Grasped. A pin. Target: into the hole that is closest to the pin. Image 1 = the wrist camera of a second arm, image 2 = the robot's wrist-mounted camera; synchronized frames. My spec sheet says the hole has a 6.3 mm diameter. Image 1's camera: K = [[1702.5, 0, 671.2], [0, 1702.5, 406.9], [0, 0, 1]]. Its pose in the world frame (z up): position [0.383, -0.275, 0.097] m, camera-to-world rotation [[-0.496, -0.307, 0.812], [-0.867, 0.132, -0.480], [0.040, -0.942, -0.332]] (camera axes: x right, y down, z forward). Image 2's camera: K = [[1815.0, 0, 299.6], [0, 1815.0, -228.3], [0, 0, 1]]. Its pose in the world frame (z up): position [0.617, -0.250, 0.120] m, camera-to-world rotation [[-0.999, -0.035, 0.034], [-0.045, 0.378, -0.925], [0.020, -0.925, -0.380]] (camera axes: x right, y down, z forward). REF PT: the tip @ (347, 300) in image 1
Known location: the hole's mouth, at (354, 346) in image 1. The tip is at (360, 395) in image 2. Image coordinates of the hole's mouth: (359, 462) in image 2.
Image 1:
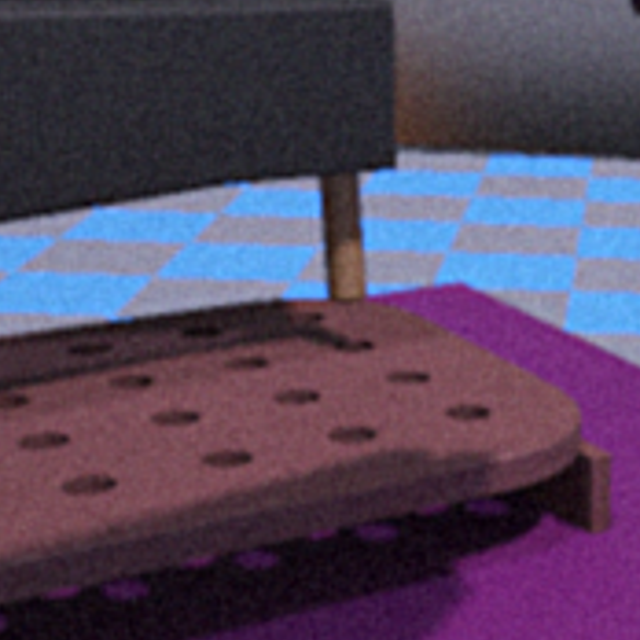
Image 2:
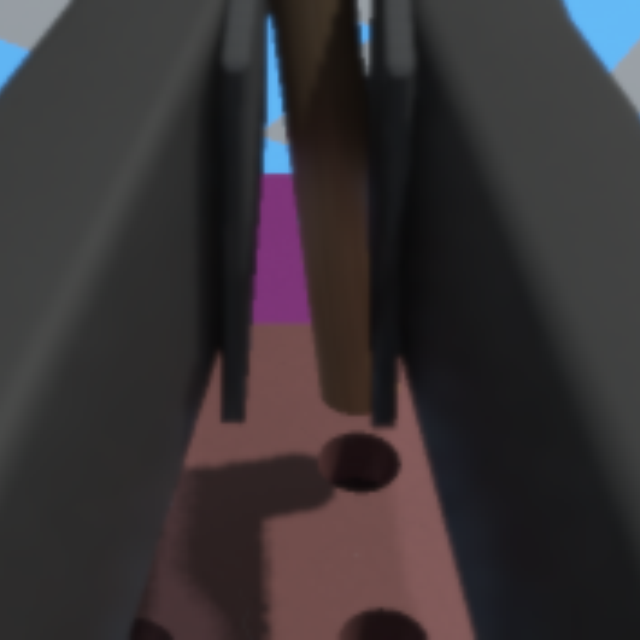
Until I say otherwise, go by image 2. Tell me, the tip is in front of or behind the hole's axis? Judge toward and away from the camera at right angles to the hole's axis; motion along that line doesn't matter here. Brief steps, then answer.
Image 2: tip at (360, 395), hole at (359, 462)
Image 1: tip at (347, 300), hole at (354, 346)
Let g be the gap along the axis, d the offset away from image 2's camera, and s the offset to the right in image 2
s ≈ -0.1 mm
In image 2 it looks 4.6 mm out along the axis: 0.73 g + 0.68 d = 4.6
In image 1 it looks -0.8 mm across the axis (right is positive): 0.95 d + 0.32 s = -0.8
Solving: g = 7.1 mm, d = -0.8 mm
=> in front

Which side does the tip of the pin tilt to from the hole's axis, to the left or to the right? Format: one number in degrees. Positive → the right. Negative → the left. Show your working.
Tip at (360, 395)
30 mm back along its center line: (318, 43)
If it were straight, that would be at (375, 42)
The difference has a component of 56.7 px to the left
At about 14.8 px/mm, that's 56.7 / 14.8 = 3.8 mm
Its back end leans asin(3.8 / 30) = 7° that way, so its tip points to the right
=> 7

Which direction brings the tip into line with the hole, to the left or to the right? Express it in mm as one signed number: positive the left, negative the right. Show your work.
Tip at (360, 395), hole at (359, 462)
Gap along the axis ≈ 7.1 mm
Pushed straight in, it lands at (357, 470)
Its miss has a component of 1.1 px to the left
Scale that way ≈ 13.26 px/mm
Offset = 1.1 / 13.26 = 0.1 mm
=> -0.1
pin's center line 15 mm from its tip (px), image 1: (340, 198)
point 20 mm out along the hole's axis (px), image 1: (351, 214)
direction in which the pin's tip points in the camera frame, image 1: [0.03, 0.97, 0.23]
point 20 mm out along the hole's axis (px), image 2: (368, 243)
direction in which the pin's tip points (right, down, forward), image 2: [0.11, 0.92, 0.37]
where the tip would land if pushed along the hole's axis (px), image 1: (348, 346)

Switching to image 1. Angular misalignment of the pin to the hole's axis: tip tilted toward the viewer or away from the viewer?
toward

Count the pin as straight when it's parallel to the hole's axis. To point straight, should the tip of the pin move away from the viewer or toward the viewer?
away

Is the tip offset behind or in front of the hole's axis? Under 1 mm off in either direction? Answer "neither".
neither

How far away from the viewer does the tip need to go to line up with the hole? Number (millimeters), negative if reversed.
0.2
